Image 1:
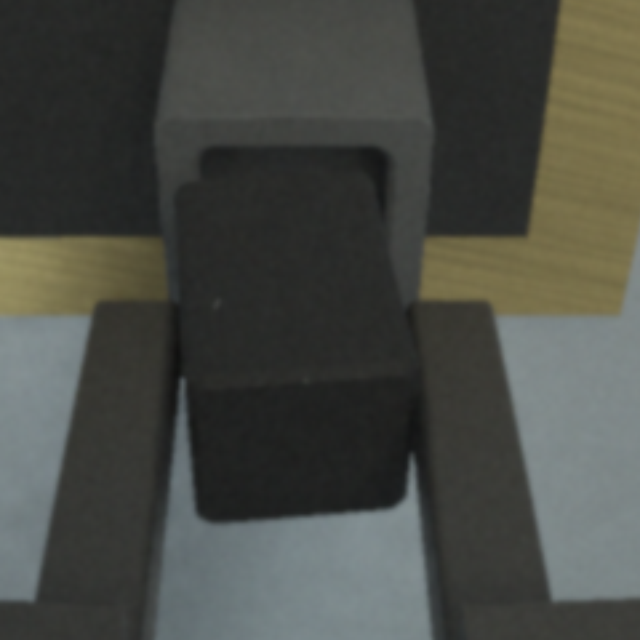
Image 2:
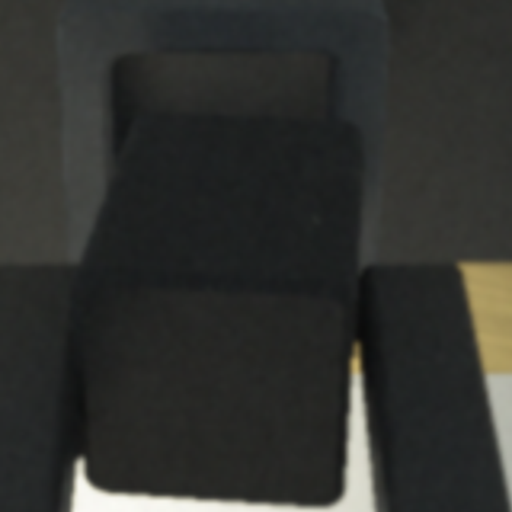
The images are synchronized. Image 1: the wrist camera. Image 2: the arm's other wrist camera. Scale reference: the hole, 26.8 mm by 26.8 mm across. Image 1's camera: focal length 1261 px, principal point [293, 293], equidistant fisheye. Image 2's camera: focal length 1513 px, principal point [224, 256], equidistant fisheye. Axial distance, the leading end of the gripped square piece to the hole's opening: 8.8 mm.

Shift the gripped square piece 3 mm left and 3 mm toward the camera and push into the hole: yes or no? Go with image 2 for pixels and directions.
No. Tilt the gripped square piece's rear end 6 degrees right, pivoting on its leading end. Then make that move, and guide it straight in.
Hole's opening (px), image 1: [293, 226]
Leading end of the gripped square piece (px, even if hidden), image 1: [273, 247]
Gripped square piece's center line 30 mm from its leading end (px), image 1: [296, 405]
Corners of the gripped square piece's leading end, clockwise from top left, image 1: [181, 183], [362, 172], [356, 305], [191, 317]
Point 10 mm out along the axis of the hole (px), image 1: [293, 271]
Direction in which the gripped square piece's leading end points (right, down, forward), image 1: [-0.10, -0.67, 0.74]
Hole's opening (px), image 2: [223, 158]
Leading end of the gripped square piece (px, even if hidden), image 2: [247, 216]
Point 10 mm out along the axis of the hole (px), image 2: [223, 196]
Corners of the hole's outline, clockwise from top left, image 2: [108, 55], [337, 55], [330, 255], [116, 255]
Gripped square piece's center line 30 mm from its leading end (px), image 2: [220, 356]
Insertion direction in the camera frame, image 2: [0.00, -0.49, 0.87]
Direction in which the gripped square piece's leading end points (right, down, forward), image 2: [0.10, -0.49, 0.87]
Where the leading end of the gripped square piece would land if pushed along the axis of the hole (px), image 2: [246, 182]
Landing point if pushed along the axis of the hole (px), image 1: [274, 208]
